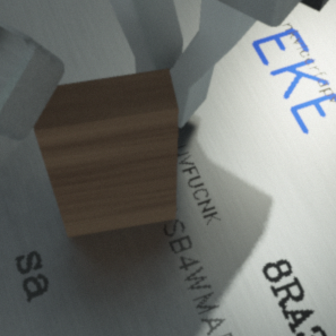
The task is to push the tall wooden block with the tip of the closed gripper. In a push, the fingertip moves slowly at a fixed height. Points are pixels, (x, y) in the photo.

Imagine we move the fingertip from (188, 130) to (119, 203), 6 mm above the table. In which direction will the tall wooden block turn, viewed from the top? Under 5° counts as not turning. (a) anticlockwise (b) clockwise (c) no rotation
b
